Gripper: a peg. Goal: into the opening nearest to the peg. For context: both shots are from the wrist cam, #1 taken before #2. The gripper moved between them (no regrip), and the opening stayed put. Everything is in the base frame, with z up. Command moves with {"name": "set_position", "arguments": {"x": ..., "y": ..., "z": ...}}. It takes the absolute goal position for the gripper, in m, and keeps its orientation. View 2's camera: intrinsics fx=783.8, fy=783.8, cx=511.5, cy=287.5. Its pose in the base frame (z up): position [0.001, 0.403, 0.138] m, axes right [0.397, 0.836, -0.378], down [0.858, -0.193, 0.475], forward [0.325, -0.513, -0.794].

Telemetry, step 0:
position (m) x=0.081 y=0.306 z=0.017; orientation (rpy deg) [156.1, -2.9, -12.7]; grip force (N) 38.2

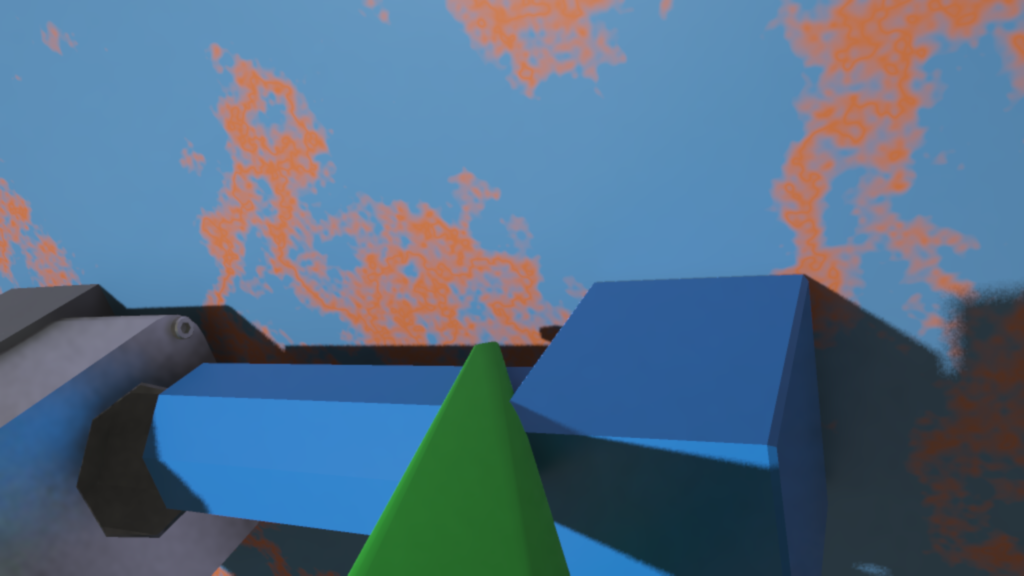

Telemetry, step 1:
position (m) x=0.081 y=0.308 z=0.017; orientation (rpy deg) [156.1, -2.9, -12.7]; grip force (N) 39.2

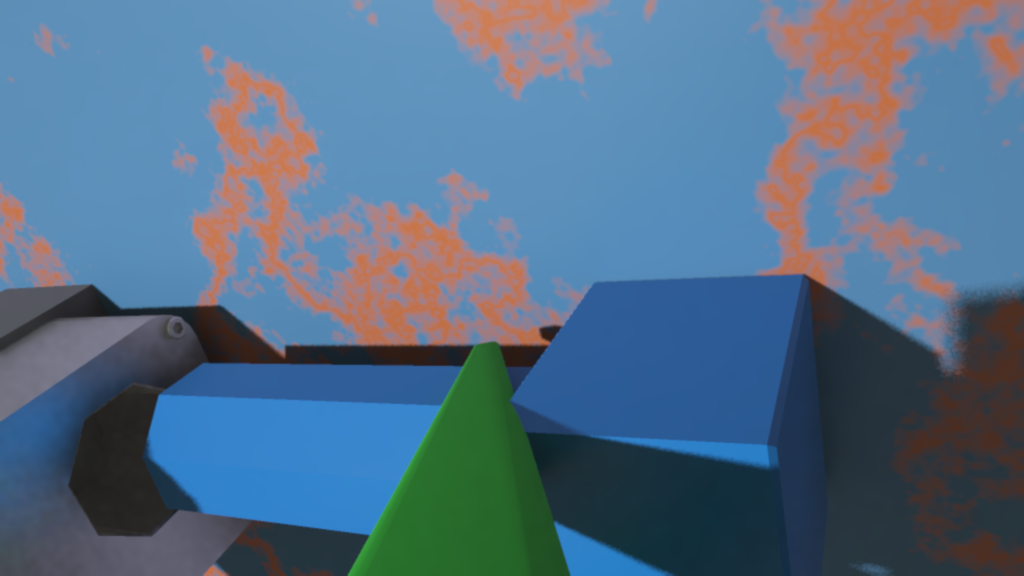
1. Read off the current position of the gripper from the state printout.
x=0.081 y=0.308 z=0.017

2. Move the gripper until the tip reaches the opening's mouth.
{"name": "set_position", "arguments": {"x": 0.079, "y": 0.293, "z": 0.026}}
